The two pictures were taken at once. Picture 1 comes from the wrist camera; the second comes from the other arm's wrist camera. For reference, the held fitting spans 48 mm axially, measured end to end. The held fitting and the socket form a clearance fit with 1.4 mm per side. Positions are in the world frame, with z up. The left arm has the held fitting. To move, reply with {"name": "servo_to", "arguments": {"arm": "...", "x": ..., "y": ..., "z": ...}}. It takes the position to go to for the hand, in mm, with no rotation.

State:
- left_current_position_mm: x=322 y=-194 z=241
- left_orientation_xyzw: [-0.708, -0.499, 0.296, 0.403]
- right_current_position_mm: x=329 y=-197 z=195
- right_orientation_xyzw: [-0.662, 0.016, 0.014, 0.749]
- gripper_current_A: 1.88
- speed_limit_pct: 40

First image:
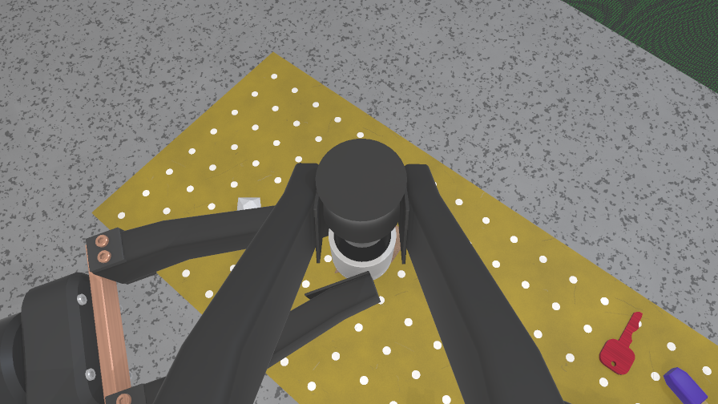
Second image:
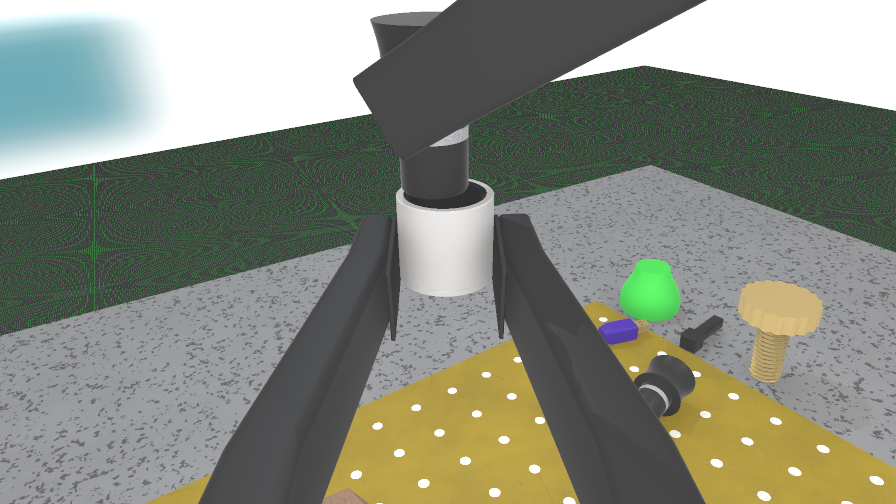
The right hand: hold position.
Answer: {"name": "servo_to", "arguments": {"arm": "right", "x": 329, "y": -197, "z": 195}}
